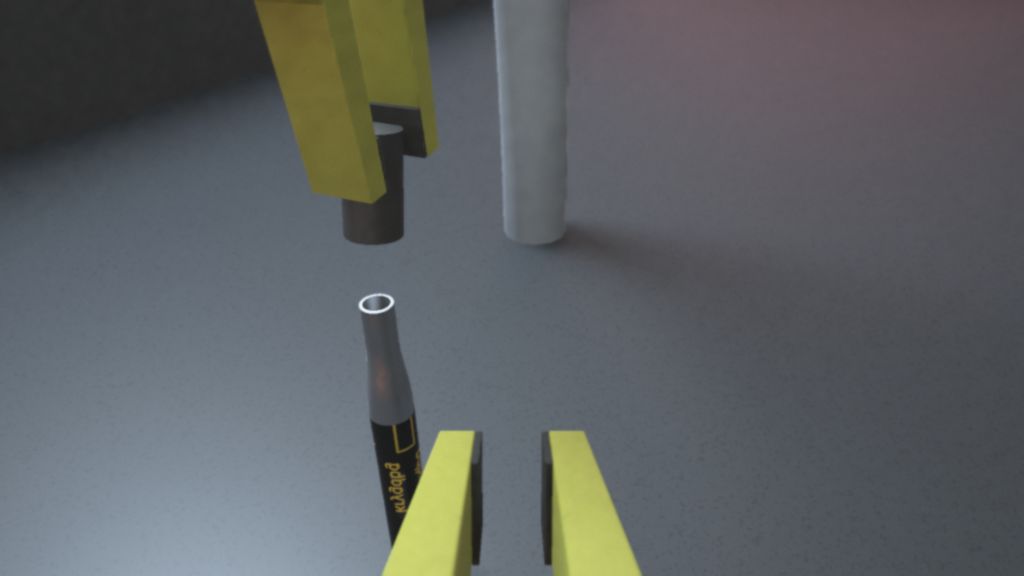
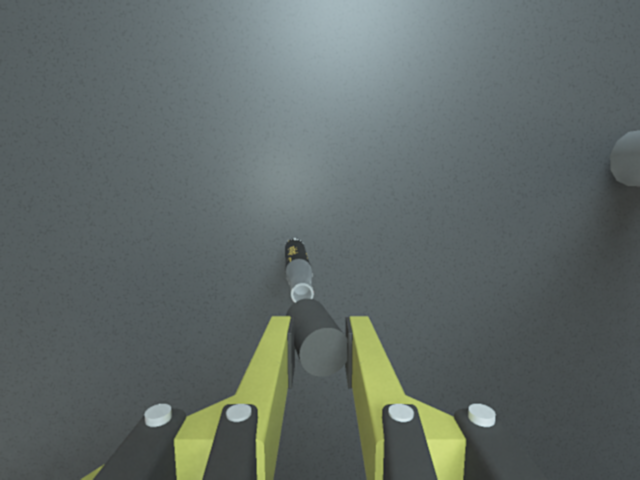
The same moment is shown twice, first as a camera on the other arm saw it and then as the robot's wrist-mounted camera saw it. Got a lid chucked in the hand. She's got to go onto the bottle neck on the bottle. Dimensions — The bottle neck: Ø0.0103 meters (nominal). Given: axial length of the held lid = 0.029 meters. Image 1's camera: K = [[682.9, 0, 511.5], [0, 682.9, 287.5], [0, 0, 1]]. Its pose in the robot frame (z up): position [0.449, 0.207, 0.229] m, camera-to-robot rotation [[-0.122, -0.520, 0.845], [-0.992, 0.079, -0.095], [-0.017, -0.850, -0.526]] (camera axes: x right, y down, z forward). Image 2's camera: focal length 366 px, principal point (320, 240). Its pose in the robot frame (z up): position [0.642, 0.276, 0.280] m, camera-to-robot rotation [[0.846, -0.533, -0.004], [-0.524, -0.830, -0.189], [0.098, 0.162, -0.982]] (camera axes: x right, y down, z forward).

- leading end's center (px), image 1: (373, 234)
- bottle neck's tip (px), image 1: (376, 303)
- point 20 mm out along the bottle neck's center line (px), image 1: (367, 243)
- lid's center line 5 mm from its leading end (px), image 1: (373, 217)
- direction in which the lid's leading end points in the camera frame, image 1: [-0.05, 0.91, 0.41]
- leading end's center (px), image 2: (305, 318)
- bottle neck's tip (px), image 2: (302, 294)
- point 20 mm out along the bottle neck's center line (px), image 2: (304, 309)
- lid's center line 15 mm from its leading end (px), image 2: (314, 333)
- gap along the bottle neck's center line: 0.023 m
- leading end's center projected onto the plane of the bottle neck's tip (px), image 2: (302, 299)
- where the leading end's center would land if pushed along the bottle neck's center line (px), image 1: (383, 304)
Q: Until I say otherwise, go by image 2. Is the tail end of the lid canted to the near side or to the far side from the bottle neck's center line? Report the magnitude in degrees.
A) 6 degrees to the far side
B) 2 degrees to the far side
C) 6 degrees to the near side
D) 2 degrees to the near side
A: B
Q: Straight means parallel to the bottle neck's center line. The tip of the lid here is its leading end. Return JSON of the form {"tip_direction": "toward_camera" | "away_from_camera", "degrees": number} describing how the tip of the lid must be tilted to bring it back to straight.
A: {"tip_direction": "away_from_camera", "degrees": 2}
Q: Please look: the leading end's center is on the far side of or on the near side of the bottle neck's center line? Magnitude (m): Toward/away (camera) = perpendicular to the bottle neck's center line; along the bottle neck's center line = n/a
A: 0.002 m to the far side
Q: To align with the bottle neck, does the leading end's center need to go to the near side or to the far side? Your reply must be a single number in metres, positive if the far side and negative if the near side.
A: -0.002
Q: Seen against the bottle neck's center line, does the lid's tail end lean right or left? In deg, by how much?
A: 8 degrees right
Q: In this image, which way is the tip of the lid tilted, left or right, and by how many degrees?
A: Left, 8 degrees
